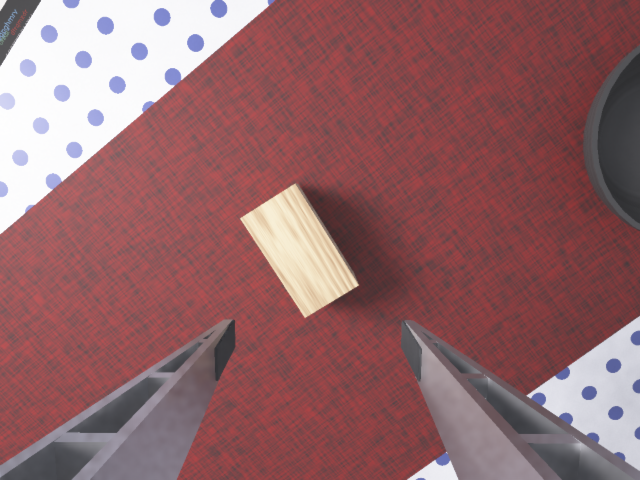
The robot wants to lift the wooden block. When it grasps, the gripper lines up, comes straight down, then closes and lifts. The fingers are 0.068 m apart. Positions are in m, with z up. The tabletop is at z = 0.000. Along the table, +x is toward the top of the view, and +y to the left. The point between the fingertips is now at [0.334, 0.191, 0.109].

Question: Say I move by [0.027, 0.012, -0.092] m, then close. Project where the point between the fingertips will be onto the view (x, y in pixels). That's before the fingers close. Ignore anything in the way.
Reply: [299, 238]

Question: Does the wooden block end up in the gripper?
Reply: Yes

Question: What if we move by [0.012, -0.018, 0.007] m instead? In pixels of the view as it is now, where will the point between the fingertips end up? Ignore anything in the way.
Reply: [364, 311]

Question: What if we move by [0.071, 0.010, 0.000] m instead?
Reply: [292, 156]
